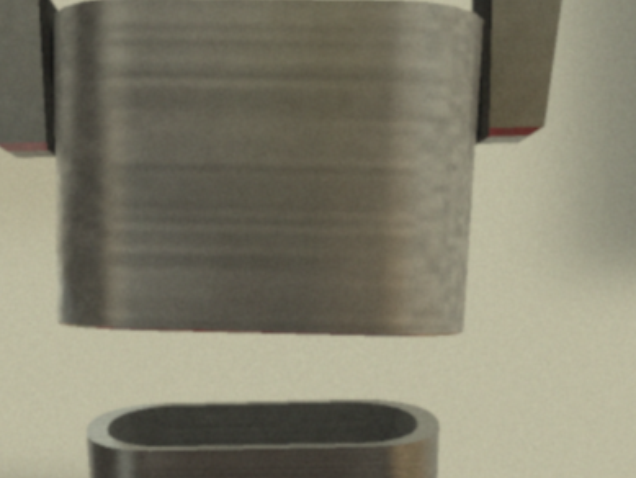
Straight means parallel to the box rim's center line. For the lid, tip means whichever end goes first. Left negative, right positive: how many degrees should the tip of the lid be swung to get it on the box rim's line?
2.7°
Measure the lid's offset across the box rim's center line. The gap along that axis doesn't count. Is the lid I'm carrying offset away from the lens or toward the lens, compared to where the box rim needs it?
It's offset away from the lens.
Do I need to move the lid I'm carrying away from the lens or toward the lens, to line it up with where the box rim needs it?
I need to move it toward the lens.
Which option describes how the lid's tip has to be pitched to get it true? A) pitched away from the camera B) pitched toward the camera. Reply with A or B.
A
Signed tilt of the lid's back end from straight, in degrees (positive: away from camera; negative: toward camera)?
+8.3°
